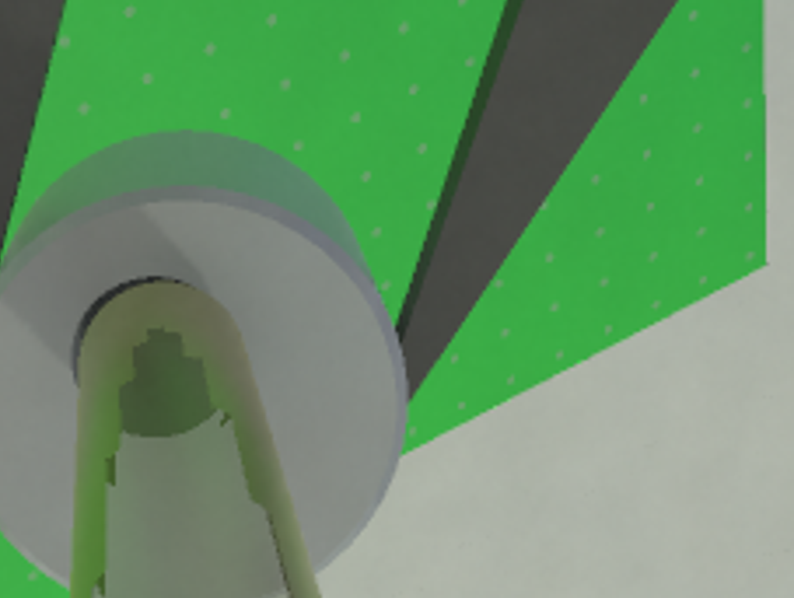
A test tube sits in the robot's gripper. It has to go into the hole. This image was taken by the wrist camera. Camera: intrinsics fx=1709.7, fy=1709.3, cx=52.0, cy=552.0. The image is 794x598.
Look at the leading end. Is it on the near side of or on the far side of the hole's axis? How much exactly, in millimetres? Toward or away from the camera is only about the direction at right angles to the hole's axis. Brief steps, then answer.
Leading end at (162, 362), hole at (154, 358)
Gap along the axis ≈ 6.9 mm
Pushed straight in, it lands at (163, 349)
Its miss has a component of 9.9 px to the near side
Scale that way ≈ 6.52 px/mm
Offset = 9.9 / 6.52 = 1.5 mm
=> near side, 1.5 mm
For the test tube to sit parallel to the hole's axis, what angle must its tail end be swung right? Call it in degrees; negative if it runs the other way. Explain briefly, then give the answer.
Leading end at (162, 362)
50 mm back along its center line: (176, 475)
If it were straight, that would be at (154, 476)
The difference has a component of 22.1 px right
At about 8.49 px/mm, that's 22.1 / 8.49 = 2.6 mm
Its tail end leans asin(2.6 / 50) = 3° that way, so its leading end points left
=> -3
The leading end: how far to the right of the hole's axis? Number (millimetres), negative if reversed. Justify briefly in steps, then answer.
Leading end at (162, 362), hole at (154, 358)
Gap along the axis ≈ 6.9 mm
Pushed straight in, it lands at (163, 349)
Its miss has a component of 8.4 px right
Scale that way ≈ 6.72 px/mm
Offset = 8.4 / 6.72 = 1.2 mm
=> 1.2
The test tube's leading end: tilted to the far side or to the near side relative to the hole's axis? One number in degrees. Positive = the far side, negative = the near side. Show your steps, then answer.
Leading end at (162, 362)
50 mm back along its center line: (176, 475)
If it were straight, that would be at (154, 476)
The difference has a component of 2.0 px to the near side
At about 8.0 px/mm, that's 2.0 / 8.0 = 0.2 mm
Its tail end leans asin(0.2 / 50) = 0° that way
=> 0
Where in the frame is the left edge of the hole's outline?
(71, 353)
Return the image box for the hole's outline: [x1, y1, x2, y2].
[71, 277, 237, 437]
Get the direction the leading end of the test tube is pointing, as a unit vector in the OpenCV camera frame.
[0.03, -0.37, 0.93]
